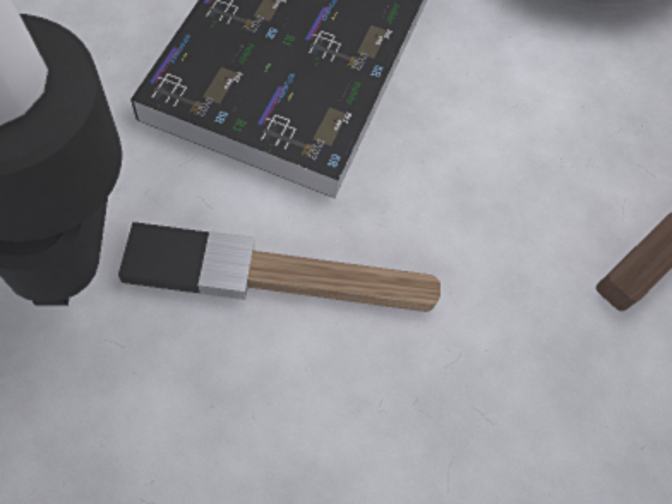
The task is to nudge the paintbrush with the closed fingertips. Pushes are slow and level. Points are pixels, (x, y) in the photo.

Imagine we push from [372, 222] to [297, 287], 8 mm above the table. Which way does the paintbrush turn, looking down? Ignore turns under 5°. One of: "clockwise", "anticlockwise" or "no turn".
clockwise
